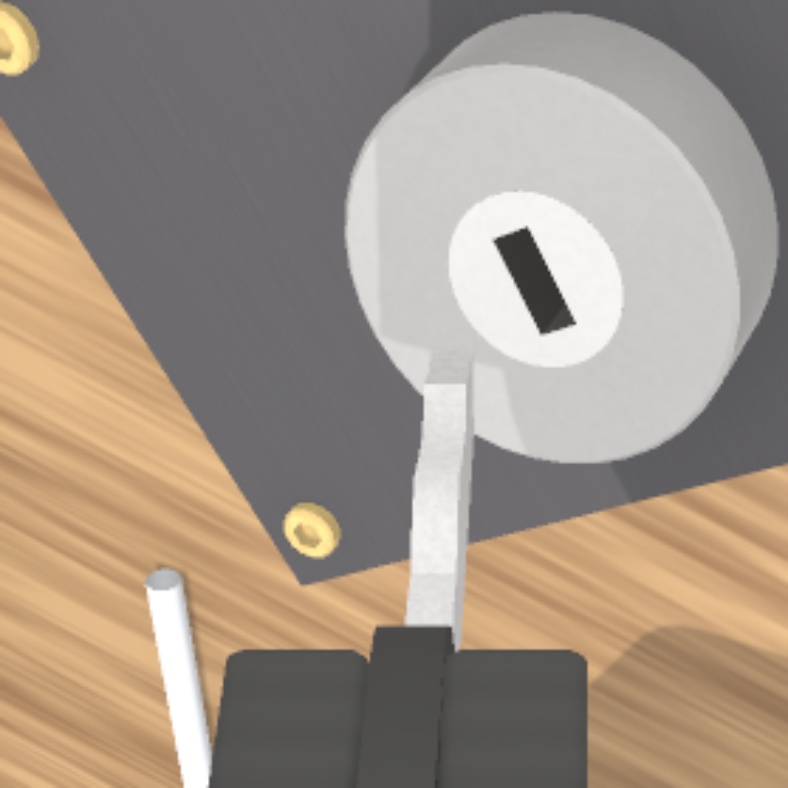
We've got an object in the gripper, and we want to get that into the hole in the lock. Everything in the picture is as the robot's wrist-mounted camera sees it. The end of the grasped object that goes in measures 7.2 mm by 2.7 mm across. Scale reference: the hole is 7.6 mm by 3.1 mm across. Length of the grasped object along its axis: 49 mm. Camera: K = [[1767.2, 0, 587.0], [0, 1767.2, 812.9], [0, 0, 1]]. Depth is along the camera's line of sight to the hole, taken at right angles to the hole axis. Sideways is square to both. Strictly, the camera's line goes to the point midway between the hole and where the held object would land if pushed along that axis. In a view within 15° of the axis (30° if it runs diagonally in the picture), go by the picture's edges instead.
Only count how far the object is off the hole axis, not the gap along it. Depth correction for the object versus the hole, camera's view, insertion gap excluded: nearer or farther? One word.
nearer

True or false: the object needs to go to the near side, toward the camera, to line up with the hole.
True

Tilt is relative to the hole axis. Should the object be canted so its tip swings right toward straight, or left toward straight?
Right

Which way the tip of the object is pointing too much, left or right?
It points too much to the left.

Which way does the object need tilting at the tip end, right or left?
Right

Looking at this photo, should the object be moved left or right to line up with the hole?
It should be moved right.

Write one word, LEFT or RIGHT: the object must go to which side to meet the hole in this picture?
RIGHT

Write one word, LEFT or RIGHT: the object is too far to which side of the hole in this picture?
LEFT

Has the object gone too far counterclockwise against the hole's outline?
No

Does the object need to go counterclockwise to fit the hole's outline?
Yes

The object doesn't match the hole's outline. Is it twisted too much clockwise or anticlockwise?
clockwise
